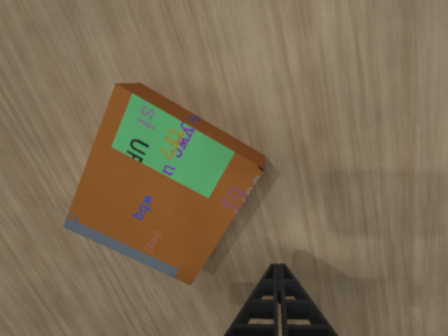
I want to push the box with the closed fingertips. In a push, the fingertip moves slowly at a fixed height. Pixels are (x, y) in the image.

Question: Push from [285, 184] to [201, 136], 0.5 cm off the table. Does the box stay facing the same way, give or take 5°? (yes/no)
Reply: no
